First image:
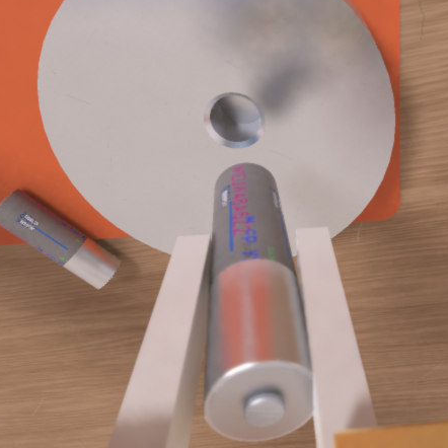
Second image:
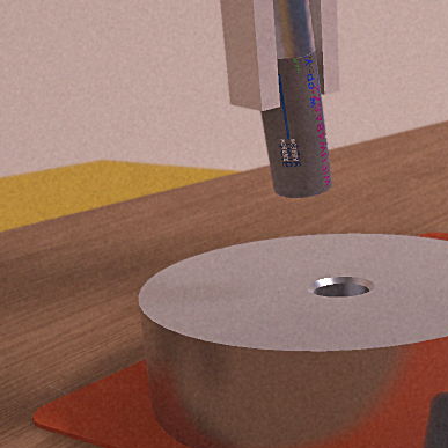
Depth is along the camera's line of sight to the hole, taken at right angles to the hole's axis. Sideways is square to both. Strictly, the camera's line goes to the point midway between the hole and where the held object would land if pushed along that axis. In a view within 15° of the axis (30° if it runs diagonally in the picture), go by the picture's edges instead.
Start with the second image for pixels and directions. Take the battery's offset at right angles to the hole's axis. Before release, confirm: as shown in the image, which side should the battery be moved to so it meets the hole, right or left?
Right
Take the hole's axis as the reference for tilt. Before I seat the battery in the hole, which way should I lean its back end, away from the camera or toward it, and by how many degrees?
Away from the camera, by 11 degrees.
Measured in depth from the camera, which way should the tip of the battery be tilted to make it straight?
Toward the camera
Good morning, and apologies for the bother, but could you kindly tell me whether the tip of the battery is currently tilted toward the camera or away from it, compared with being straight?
Away
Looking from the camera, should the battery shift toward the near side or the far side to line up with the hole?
Far side
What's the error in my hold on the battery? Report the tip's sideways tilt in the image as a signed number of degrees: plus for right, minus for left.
5°
